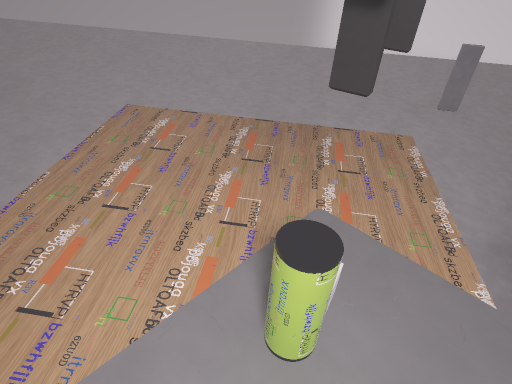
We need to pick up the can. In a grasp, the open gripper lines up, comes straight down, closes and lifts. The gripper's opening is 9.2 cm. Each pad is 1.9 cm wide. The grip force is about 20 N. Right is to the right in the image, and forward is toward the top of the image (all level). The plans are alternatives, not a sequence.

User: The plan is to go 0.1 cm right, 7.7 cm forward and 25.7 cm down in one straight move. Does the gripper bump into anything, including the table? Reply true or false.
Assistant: true

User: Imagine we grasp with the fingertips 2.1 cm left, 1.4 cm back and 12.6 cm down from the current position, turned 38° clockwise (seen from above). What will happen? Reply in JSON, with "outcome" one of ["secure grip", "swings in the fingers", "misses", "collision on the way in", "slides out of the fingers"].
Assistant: {"outcome": "misses"}

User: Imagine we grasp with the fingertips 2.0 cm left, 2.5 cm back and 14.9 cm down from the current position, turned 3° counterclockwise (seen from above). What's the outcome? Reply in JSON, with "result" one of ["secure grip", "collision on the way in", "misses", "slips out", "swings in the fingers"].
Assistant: {"result": "secure grip"}

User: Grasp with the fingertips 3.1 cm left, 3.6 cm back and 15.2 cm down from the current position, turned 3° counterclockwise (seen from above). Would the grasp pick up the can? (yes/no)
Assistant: no

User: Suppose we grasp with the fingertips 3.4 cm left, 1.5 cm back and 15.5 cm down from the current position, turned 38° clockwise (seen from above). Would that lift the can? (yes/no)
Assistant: yes

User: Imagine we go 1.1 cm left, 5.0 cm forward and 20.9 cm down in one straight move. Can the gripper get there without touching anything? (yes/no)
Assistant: no

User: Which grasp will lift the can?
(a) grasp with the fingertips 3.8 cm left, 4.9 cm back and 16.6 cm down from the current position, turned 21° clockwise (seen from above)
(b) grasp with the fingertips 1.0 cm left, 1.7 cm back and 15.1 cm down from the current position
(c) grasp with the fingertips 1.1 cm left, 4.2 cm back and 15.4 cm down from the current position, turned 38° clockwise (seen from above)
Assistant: (b)

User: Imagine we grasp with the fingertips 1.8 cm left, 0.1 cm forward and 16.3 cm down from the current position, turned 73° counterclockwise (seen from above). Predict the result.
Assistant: It's held firmly, and lifts cleanly.

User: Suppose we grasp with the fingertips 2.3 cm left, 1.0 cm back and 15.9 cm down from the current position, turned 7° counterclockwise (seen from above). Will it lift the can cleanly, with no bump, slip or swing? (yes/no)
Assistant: yes

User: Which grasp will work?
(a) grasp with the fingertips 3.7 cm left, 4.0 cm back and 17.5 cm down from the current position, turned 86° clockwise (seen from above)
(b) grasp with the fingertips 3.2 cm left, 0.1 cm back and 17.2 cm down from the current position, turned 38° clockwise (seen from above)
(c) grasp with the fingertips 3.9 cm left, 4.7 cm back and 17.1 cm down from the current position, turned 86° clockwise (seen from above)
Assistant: (b)
